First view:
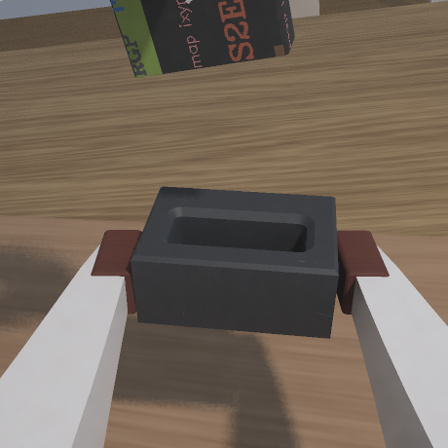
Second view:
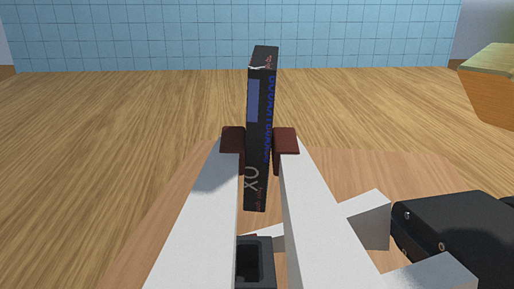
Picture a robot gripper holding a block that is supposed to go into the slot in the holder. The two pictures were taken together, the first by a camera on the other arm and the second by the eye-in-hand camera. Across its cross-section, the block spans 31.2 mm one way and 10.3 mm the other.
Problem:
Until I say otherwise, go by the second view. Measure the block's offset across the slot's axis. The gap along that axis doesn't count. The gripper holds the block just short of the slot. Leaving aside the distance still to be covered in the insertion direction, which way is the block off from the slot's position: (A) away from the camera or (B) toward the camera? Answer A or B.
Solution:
B
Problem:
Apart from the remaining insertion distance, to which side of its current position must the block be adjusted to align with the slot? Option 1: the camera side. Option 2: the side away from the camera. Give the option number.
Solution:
2
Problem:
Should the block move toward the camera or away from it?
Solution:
away
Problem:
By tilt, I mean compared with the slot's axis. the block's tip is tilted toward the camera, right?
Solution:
no
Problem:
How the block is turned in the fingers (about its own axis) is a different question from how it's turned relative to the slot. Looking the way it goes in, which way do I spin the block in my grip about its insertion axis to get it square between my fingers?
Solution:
Counterclockwise
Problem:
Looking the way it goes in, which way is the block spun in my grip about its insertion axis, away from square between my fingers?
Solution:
Clockwise
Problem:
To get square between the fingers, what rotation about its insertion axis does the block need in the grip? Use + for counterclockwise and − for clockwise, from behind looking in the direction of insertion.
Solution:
6°
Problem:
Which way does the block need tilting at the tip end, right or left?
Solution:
Right
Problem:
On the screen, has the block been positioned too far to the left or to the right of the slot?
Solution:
It has been positioned too far to the right.
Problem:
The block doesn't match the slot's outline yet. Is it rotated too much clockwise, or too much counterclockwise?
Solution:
It's rotated too much clockwise.
